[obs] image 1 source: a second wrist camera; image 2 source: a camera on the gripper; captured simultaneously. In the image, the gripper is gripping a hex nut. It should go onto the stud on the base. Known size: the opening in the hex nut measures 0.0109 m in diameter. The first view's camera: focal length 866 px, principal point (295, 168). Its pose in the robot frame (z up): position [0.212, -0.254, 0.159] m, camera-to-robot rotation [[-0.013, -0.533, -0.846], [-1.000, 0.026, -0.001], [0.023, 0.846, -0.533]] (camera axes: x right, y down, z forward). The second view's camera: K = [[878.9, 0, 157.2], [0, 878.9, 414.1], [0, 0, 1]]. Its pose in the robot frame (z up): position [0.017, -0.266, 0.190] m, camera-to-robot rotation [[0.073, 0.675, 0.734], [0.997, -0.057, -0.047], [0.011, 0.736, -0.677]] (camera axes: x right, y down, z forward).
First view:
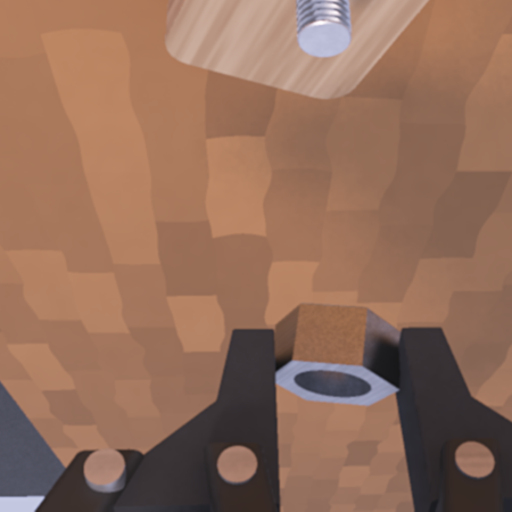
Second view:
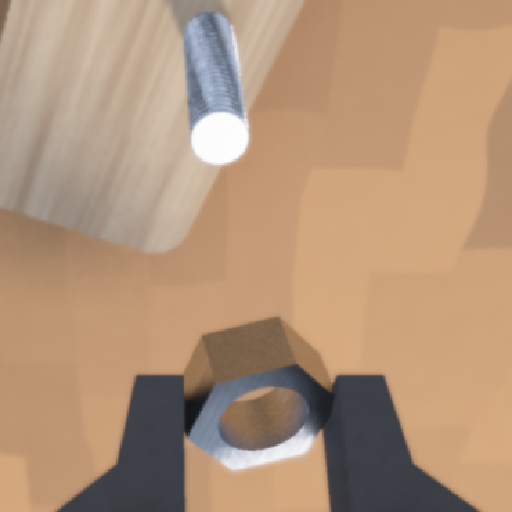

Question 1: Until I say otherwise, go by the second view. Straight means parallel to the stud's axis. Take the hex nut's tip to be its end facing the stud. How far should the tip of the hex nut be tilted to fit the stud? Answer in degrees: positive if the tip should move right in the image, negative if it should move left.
+9°
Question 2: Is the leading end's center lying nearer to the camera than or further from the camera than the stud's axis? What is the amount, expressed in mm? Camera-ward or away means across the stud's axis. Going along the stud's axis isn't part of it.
0 mm
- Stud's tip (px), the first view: (324, 40)
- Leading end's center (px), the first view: (338, 327)
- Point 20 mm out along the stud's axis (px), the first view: (329, 133)
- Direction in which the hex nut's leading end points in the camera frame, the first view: [0.13, -0.84, 0.53]
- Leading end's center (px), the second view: (246, 370)
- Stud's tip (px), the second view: (219, 138)
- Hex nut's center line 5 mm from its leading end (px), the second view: (256, 399)
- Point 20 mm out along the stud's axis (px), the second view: (227, 208)
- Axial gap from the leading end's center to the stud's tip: 54 mm
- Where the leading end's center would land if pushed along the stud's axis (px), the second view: (220, 140)
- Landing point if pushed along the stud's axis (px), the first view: (323, 39)
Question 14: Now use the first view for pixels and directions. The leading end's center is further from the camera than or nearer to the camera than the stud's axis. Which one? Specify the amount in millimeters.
0 mm
